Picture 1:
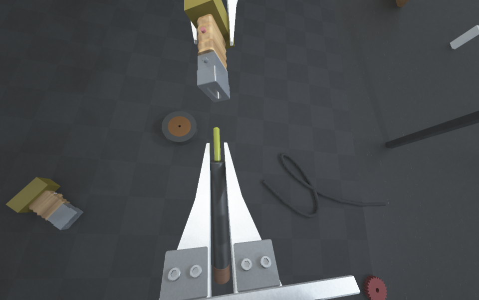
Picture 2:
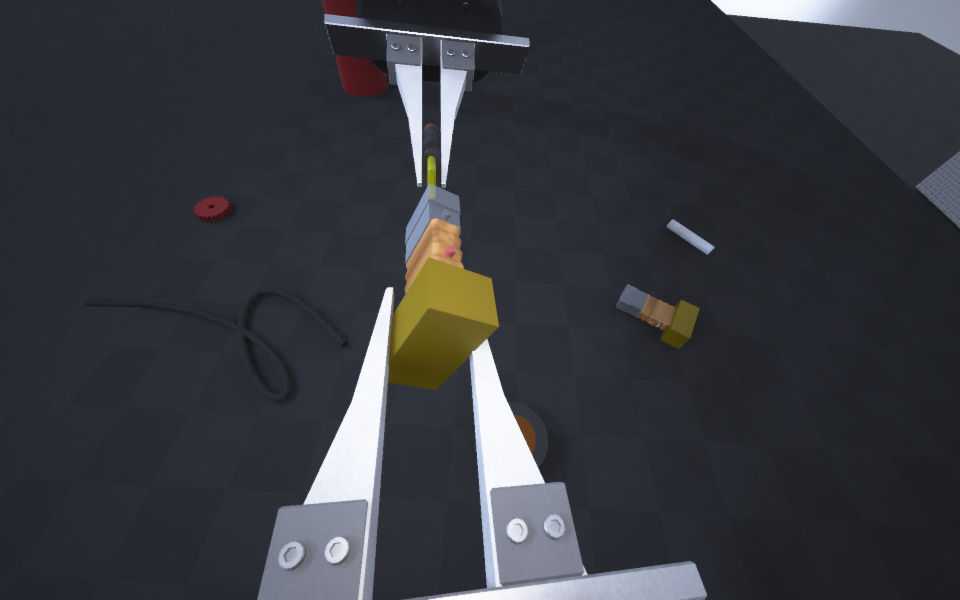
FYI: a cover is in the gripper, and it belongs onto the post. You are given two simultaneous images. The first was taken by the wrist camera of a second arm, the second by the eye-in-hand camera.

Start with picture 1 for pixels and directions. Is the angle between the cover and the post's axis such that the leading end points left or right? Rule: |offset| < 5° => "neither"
neither

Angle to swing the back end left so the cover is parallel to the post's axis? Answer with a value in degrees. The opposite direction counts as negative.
0

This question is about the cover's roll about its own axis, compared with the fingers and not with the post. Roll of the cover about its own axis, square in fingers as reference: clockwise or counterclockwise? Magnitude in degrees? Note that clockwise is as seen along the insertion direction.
24° clockwise

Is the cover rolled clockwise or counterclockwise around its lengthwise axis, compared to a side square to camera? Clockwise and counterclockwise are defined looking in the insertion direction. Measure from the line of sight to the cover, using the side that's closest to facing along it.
clockwise

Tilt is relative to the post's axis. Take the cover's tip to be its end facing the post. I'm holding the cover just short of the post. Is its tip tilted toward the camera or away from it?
Toward the camera.

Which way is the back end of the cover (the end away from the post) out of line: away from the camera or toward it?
Away from the camera

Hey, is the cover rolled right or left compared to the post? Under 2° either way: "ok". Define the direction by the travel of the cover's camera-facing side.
left

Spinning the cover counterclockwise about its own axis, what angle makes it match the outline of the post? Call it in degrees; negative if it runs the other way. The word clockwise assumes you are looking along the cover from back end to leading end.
24

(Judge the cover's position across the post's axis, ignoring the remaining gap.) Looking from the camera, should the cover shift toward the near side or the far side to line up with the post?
Near side

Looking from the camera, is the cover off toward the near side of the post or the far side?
Far side
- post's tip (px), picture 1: (216, 128)
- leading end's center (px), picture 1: (214, 93)
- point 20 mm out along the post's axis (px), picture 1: (215, 97)
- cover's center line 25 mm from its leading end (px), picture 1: (213, 61)
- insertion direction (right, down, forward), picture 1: [0.03, 1.00, 0.06]
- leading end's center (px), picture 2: (431, 212)
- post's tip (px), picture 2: (431, 184)
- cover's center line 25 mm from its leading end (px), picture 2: (432, 253)
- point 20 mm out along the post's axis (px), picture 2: (431, 198)
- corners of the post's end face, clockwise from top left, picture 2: (429, 169), (433, 169), (433, 198), (429, 198)
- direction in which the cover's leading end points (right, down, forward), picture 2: [-0.10, -0.77, 0.63]
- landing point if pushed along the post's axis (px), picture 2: (431, 194)
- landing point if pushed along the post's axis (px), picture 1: (216, 128)
